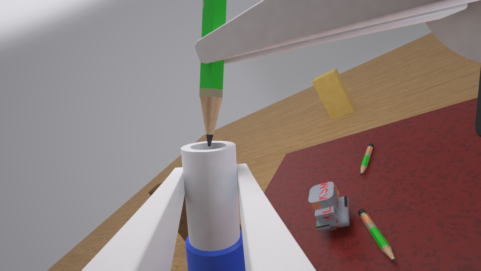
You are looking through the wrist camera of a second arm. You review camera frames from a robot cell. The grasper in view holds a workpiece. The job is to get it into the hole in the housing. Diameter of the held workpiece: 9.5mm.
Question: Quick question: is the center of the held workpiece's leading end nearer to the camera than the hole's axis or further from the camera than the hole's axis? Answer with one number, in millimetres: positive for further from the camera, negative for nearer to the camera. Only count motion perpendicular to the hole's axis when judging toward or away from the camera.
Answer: -4
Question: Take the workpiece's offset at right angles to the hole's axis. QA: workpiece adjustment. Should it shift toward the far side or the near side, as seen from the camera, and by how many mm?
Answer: Far side, 4 mm
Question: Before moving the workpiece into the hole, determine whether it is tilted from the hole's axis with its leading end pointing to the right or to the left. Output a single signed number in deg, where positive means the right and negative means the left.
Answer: -6
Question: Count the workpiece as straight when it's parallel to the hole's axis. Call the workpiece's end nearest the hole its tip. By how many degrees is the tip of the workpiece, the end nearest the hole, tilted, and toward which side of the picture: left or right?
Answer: 6° to the left
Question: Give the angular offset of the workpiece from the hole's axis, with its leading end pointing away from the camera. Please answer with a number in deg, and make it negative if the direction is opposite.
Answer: -5
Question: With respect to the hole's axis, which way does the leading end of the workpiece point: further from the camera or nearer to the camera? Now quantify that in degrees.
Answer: Nearer, 5°
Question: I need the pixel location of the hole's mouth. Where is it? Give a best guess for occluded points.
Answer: [208, 145]
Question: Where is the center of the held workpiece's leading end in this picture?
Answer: [209, 146]
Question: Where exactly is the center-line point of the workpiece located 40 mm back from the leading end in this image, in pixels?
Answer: [213, 34]
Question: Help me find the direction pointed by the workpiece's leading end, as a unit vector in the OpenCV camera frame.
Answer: [-0.05, 1.00, 0.08]
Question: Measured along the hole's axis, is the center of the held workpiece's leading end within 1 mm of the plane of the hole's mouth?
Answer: Yes
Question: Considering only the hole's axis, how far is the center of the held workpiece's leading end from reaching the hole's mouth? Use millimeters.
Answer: 1 mm
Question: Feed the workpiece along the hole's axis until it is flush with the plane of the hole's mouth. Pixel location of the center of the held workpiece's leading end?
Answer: [209, 147]
